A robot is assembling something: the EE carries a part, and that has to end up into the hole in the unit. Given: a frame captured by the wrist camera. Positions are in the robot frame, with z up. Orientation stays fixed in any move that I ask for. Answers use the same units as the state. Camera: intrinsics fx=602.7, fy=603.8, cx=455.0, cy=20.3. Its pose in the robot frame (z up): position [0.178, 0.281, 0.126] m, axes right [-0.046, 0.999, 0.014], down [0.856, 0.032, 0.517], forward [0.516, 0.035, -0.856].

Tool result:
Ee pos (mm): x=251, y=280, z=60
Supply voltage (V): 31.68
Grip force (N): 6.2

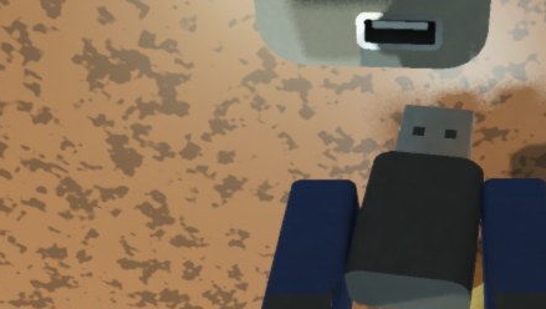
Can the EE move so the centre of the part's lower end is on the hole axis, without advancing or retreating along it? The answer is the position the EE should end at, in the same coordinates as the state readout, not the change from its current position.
x=239, y=273, z=60
